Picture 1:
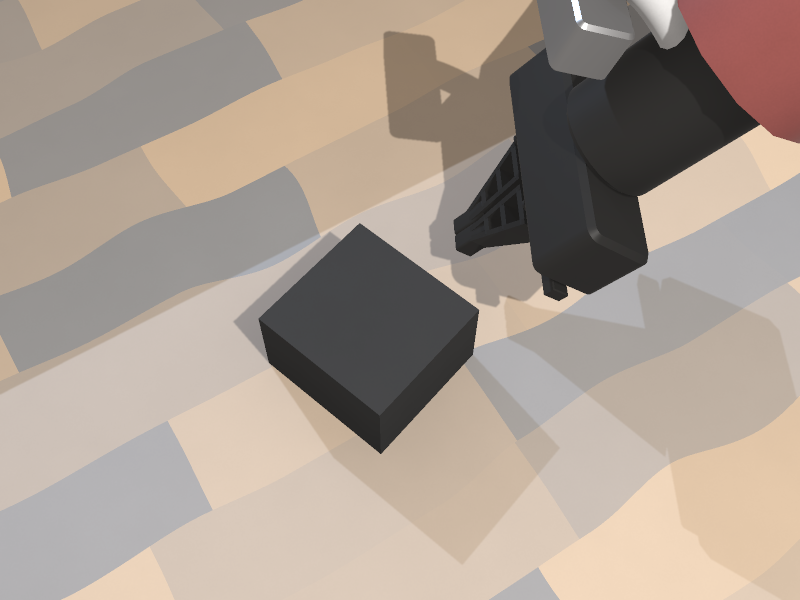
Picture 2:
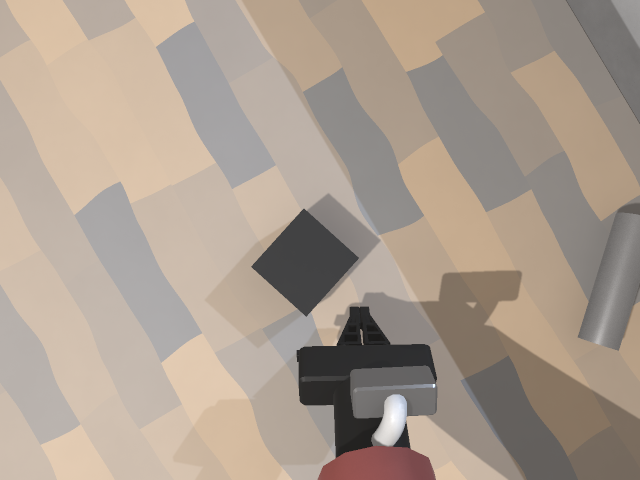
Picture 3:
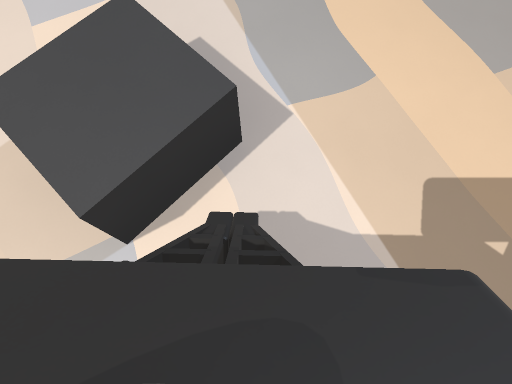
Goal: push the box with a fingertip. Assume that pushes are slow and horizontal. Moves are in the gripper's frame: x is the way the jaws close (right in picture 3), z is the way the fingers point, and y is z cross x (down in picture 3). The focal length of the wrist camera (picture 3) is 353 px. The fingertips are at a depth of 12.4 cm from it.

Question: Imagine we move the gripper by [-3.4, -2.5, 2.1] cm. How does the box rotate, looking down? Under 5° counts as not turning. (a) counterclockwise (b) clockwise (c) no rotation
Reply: c
